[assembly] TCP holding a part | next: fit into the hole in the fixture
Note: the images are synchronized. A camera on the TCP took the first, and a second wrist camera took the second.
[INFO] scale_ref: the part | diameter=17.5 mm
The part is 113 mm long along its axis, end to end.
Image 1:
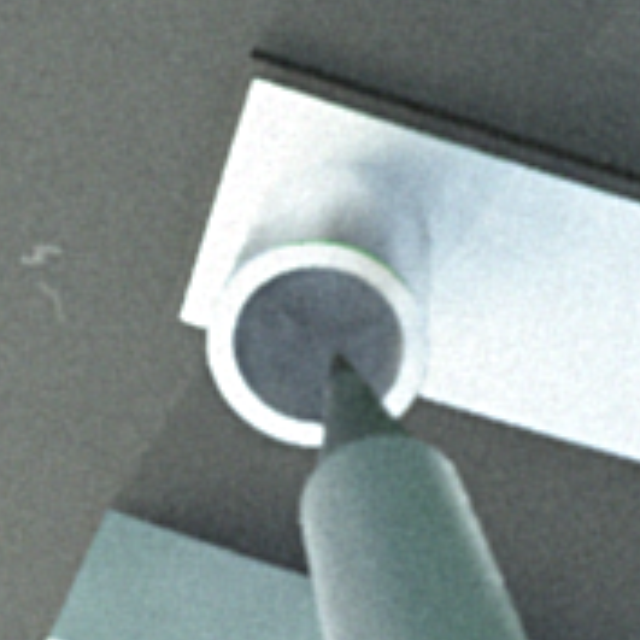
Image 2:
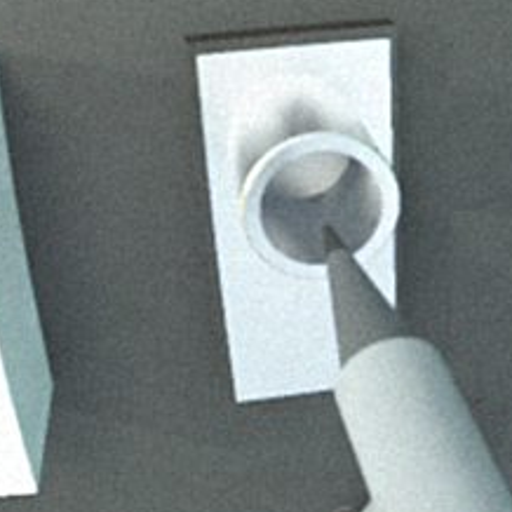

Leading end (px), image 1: (337,358)
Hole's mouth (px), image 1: (317,347)
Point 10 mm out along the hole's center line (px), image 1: (310,377)
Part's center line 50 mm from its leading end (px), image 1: (393,546)
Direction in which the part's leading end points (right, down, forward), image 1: [-0.13, -0.19, 0.97]
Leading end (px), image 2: (326,227)
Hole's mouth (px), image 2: (321,209)
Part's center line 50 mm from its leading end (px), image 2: (406,418)
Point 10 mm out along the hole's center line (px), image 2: (330,232)
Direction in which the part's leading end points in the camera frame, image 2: [-0.30, -0.51, 0.81]
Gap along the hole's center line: 2.1 mm
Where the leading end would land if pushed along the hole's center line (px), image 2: (324,223)
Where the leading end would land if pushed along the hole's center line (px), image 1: (338,351)

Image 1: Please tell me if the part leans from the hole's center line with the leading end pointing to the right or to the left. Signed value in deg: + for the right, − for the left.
-10

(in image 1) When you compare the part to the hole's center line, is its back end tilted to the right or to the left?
Right

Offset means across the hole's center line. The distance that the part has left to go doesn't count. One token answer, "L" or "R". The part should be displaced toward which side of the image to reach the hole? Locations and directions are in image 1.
L

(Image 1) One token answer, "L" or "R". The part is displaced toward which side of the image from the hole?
R

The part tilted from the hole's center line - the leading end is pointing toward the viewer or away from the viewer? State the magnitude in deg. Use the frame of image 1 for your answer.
Away, 2°
